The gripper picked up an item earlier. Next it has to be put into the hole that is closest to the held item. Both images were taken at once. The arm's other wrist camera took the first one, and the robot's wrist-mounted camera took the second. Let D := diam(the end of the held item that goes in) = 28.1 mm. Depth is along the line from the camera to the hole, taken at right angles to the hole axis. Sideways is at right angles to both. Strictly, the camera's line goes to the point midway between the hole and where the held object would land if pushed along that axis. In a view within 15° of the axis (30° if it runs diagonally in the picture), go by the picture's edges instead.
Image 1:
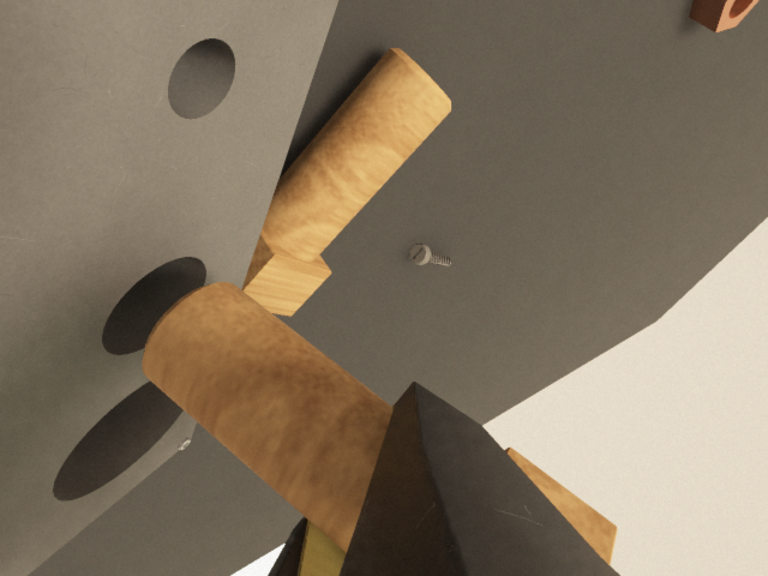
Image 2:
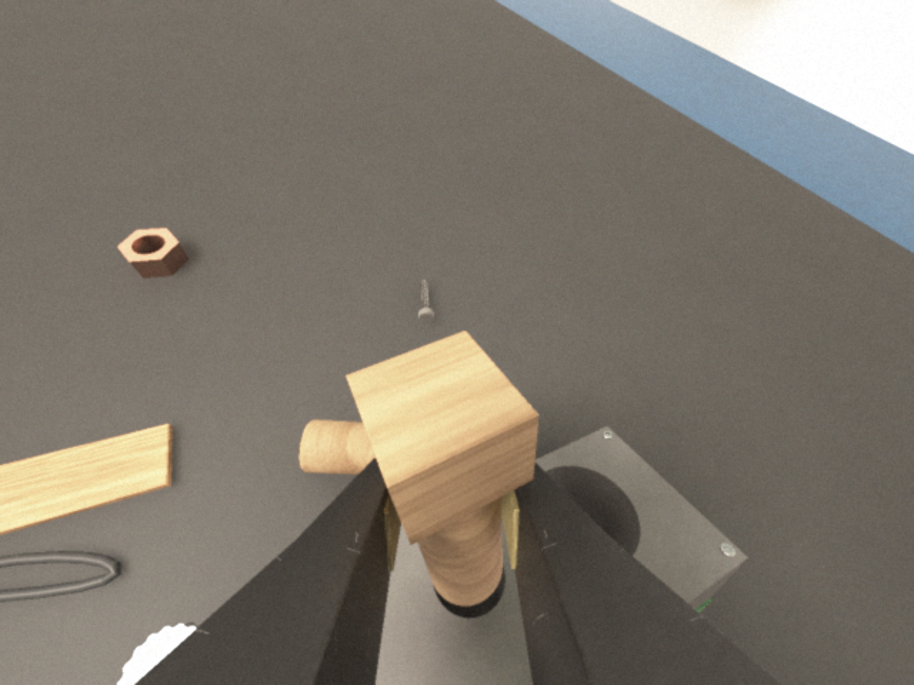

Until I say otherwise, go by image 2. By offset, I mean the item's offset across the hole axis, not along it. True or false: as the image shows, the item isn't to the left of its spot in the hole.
False
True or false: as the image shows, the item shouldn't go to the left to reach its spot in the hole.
True
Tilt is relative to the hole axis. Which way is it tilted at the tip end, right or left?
right
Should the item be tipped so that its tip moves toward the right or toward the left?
Its tip should move toward the left.
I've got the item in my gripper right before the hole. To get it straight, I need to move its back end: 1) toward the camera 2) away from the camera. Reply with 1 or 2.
2
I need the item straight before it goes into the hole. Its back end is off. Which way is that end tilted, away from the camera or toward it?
Toward the camera.
